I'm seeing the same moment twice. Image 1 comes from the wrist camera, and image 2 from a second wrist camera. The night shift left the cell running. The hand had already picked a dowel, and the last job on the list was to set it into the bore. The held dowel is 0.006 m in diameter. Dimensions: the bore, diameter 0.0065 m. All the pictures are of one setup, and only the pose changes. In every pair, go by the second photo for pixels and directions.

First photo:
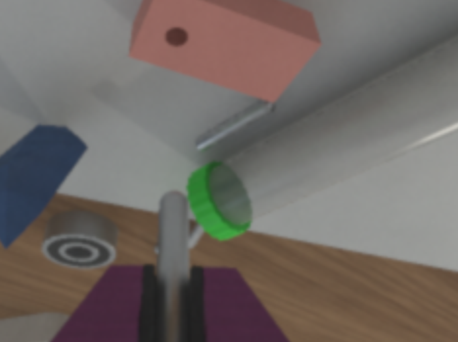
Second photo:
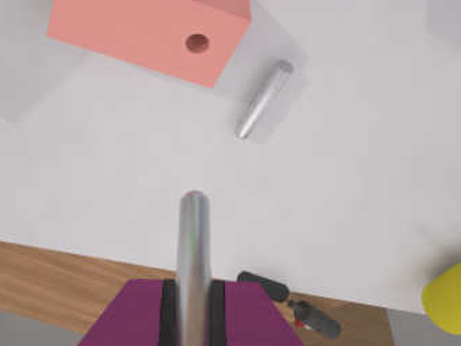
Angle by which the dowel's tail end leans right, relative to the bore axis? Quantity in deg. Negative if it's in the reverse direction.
0.0

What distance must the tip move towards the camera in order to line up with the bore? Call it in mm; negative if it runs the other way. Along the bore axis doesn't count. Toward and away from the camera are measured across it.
-2

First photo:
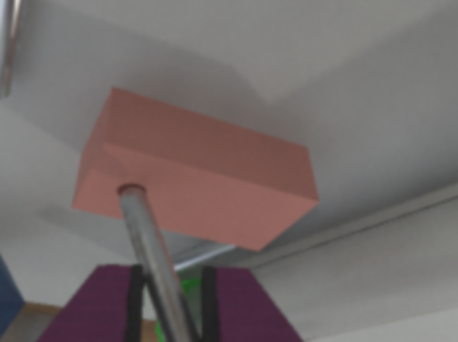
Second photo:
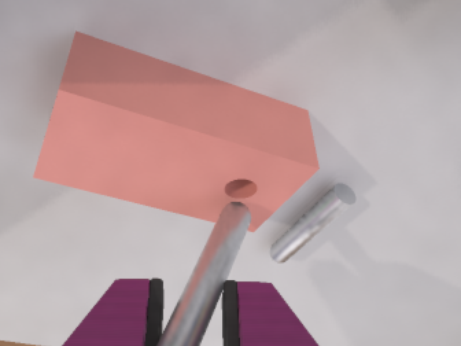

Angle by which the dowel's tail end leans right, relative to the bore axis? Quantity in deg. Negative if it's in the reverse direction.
-20.2

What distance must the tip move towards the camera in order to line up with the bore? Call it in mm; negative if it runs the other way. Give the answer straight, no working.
3

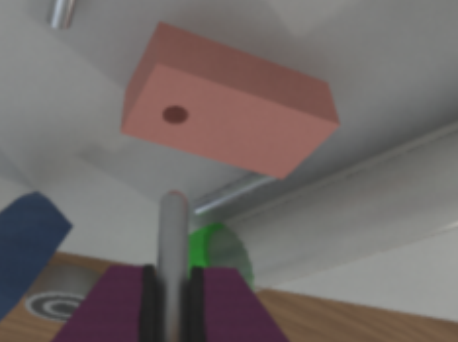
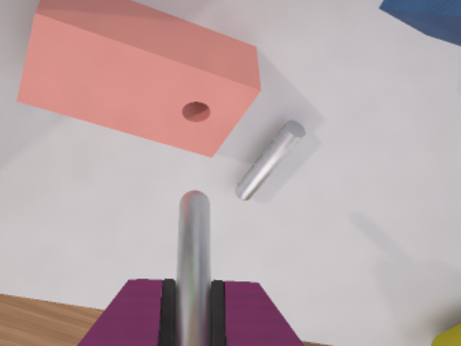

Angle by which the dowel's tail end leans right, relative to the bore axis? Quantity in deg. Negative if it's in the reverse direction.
0.0

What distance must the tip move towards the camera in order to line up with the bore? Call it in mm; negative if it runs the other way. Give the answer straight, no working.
0

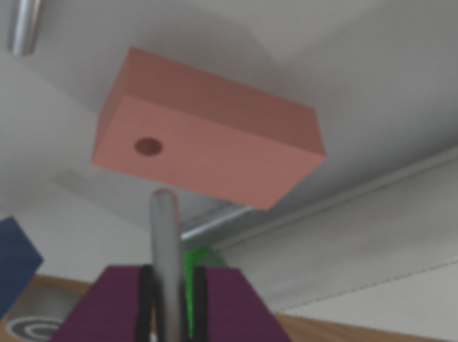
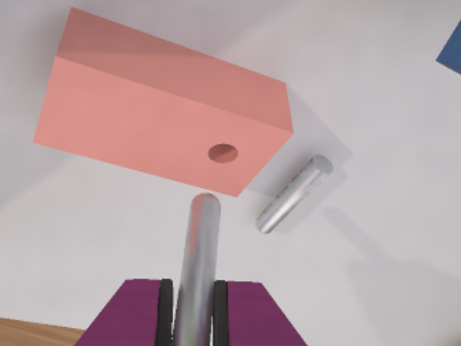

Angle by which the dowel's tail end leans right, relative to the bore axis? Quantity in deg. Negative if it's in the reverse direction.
-5.0

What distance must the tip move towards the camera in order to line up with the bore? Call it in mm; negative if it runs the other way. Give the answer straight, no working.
-1

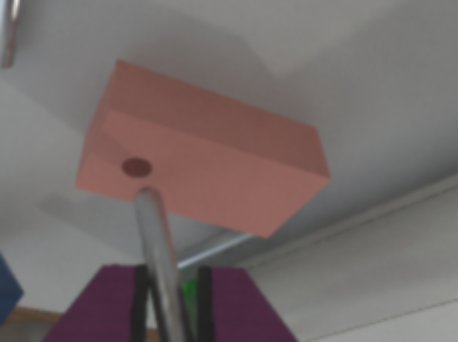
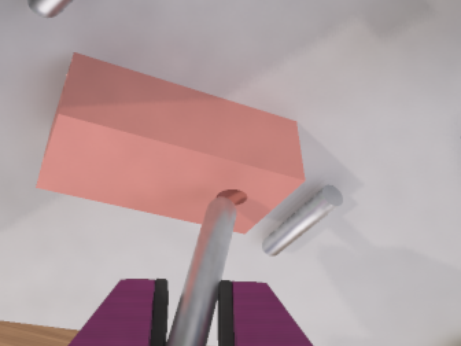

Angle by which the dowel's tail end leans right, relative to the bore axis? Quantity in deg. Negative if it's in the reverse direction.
-12.3

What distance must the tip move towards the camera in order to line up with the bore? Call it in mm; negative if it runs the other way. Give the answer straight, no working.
-3

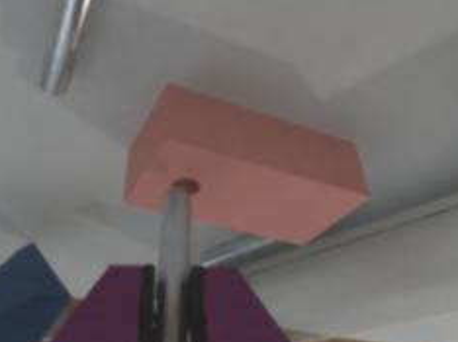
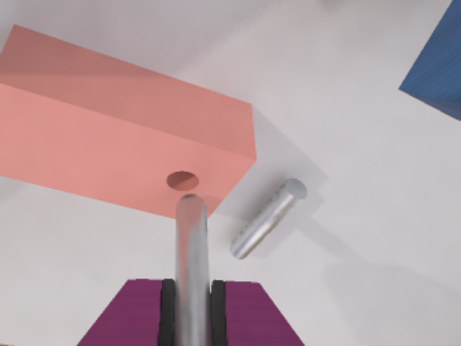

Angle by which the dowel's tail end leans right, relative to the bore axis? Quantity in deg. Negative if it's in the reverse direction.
1.5

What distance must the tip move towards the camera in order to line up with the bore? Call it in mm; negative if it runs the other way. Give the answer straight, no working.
3
